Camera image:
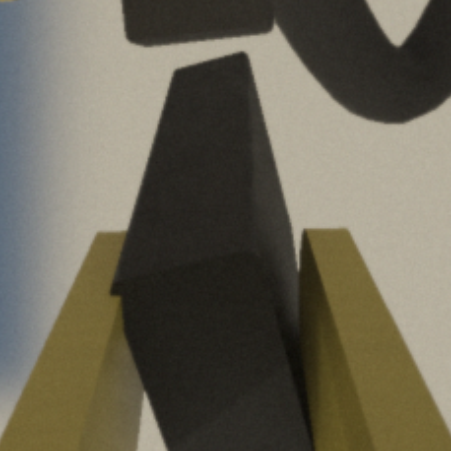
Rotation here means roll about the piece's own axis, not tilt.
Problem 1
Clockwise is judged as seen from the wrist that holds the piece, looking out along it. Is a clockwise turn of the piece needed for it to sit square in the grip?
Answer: Yes

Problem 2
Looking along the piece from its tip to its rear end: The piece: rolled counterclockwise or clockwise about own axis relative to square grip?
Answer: Clockwise

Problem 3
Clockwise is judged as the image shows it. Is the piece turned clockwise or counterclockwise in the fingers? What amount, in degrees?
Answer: Counterclockwise, 14 deg
